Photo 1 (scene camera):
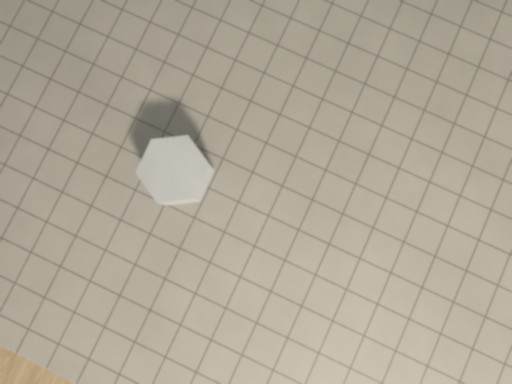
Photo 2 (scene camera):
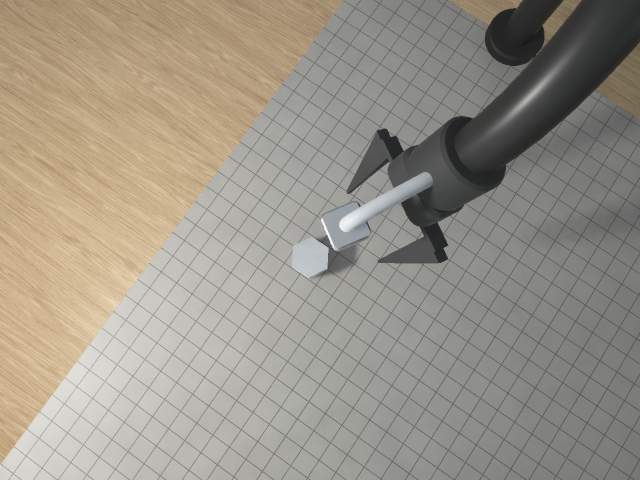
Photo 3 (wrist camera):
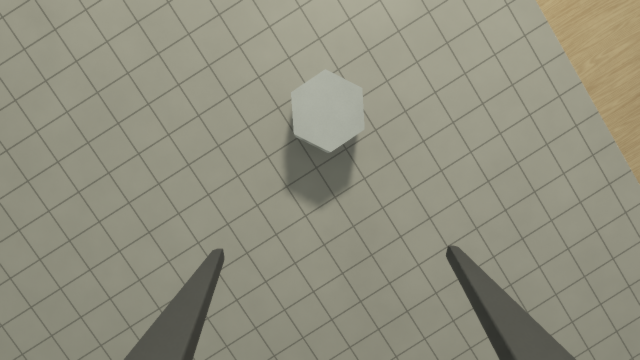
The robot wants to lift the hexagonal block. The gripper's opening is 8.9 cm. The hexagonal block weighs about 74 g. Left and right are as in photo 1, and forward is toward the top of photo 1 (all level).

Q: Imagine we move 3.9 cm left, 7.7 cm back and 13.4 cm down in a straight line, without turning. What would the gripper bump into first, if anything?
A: Nothing
